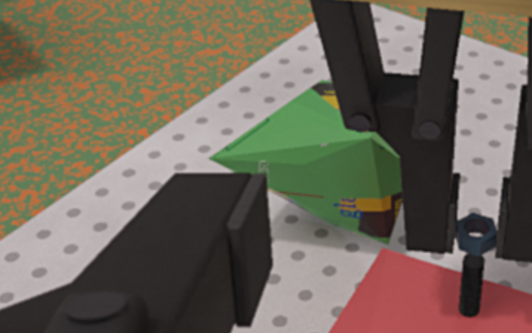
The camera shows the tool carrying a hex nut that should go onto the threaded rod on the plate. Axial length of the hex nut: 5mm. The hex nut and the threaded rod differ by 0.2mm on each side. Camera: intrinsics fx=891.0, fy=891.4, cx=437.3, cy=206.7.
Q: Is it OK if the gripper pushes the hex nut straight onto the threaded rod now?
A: Yes. It's lined up and straight, so guide it straight on.

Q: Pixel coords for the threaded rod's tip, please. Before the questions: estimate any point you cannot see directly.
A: (473, 259)

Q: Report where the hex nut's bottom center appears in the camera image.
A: (475, 241)

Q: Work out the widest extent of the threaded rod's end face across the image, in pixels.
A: 22

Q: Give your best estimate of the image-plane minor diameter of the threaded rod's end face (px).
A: 16

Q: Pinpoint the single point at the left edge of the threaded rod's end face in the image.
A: (462, 258)

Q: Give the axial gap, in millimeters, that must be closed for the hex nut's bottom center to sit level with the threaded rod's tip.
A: 6.2 mm

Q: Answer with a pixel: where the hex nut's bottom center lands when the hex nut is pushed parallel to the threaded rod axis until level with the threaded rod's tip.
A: (473, 259)
